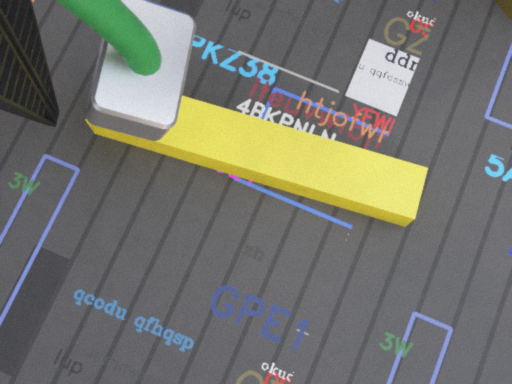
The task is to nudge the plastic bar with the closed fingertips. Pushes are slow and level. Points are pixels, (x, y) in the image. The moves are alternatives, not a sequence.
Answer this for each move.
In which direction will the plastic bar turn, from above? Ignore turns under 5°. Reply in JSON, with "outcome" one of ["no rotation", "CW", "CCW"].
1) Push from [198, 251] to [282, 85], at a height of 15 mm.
{"outcome": "CW"}
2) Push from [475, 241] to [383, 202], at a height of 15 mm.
{"outcome": "no rotation"}
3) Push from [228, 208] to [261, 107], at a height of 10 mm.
{"outcome": "CW"}
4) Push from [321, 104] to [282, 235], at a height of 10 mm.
{"outcome": "CW"}
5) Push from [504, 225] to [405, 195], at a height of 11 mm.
{"outcome": "no rotation"}
